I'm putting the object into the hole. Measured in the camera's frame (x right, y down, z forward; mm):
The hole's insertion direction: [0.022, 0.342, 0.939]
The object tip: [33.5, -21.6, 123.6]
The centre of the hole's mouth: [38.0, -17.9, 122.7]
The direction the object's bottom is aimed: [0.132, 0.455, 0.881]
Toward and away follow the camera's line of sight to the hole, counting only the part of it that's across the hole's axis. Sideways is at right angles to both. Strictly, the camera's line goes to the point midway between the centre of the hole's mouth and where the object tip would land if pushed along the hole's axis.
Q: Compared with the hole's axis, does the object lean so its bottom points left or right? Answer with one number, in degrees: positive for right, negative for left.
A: 9

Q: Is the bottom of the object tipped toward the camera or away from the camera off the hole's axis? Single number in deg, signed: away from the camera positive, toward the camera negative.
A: -3

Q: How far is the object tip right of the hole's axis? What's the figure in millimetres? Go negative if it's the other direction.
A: -6

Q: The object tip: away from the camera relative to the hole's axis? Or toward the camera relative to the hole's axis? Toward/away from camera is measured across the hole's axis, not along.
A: Away
